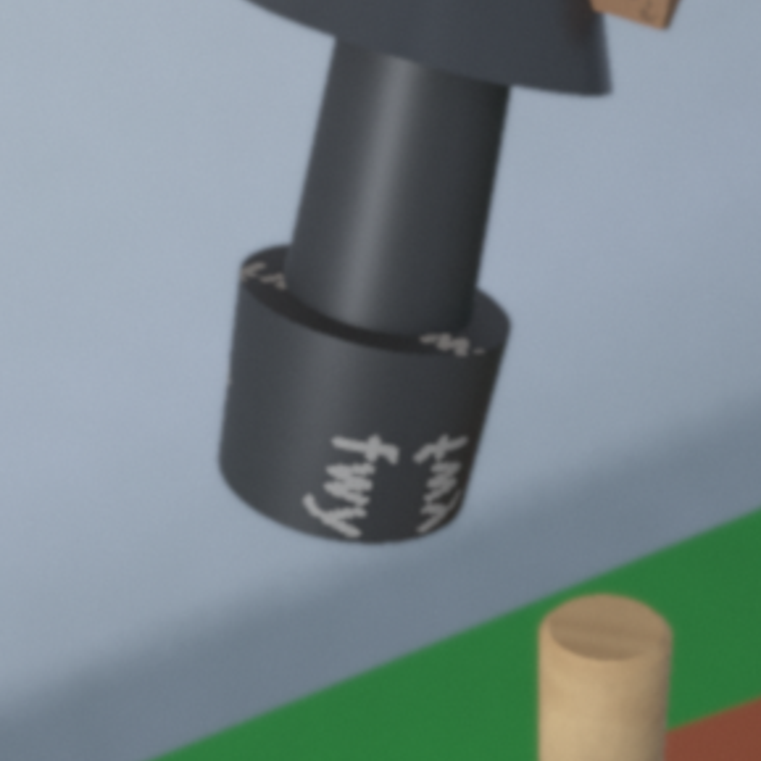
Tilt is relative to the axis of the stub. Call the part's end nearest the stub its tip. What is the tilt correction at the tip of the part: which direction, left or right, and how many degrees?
Right, 15°
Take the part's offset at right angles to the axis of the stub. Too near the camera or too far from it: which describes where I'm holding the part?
Too far from it.
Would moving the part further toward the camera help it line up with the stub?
Yes
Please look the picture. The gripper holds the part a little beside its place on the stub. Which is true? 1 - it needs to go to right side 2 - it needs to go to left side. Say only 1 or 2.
1
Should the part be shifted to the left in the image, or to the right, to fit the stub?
It should be shifted to the right.
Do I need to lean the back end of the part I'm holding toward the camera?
No.
